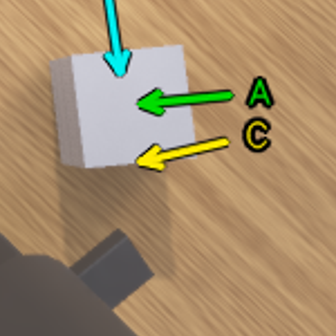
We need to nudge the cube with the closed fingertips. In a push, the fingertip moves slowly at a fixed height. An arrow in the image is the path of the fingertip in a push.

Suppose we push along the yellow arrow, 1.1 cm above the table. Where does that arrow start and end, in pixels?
From (225, 141) to (141, 161)

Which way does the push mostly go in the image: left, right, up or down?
left

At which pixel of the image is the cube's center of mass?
(119, 106)

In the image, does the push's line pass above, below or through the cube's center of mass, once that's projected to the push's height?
Below it

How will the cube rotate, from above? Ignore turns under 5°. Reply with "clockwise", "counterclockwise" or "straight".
clockwise
